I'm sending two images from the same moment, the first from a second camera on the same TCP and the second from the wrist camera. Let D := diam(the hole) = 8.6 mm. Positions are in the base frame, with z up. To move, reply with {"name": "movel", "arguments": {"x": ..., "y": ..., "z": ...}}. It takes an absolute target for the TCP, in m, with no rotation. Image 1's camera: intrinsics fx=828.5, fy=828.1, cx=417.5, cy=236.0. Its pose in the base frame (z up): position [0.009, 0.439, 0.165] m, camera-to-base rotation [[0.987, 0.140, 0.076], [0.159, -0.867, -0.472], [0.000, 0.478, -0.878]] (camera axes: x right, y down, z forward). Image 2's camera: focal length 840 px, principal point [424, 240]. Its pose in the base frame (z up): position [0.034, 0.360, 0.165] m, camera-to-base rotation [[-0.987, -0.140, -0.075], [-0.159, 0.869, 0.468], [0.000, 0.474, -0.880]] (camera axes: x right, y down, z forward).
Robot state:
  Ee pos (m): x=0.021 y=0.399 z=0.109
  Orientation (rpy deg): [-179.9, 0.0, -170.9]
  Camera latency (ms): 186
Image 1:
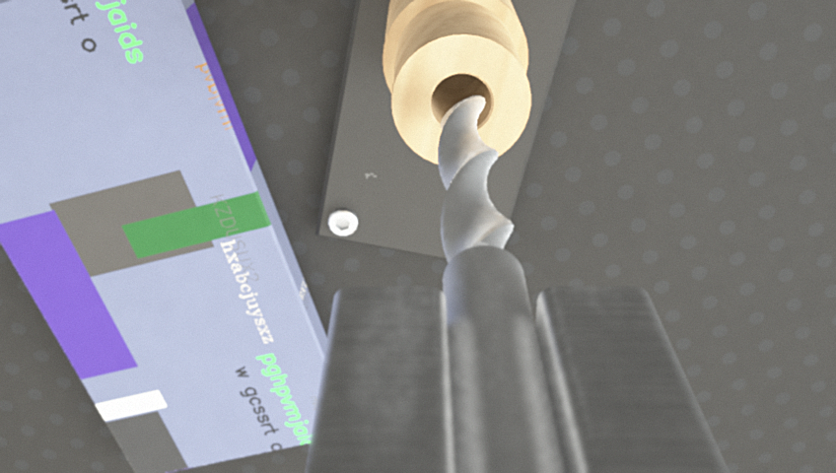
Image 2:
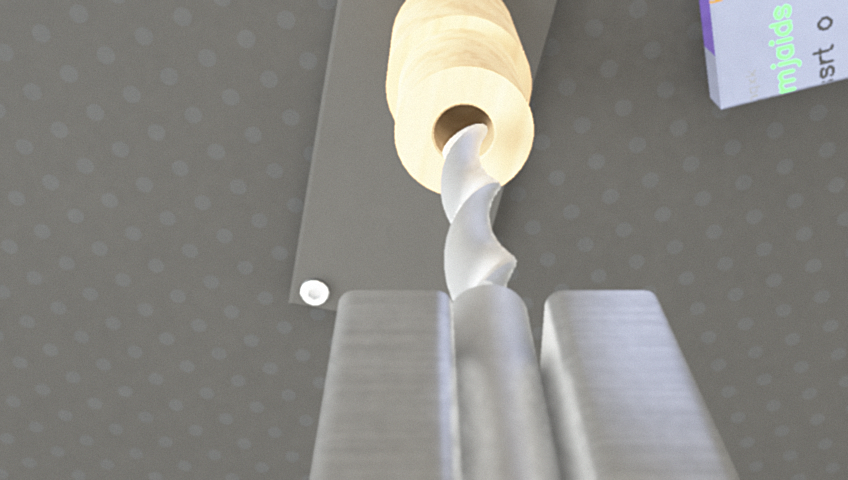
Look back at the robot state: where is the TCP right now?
x=0.021 y=0.399 z=0.109
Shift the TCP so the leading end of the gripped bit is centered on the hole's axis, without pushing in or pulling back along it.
{"name": "movel", "arguments": {"x": 0.021, "y": 0.399, "z": 0.109}}
